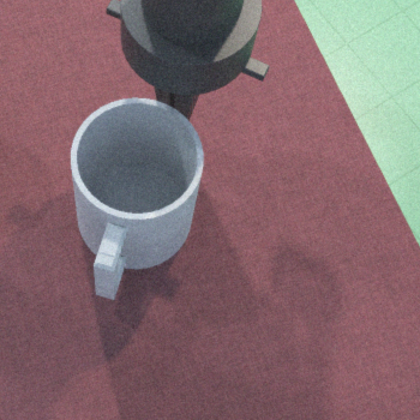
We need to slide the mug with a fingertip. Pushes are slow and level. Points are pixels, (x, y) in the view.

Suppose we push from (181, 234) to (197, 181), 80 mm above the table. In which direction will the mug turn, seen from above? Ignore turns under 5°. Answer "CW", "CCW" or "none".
CCW

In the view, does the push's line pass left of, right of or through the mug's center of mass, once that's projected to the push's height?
Right of it

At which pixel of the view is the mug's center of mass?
(132, 200)

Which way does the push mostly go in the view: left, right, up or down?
up
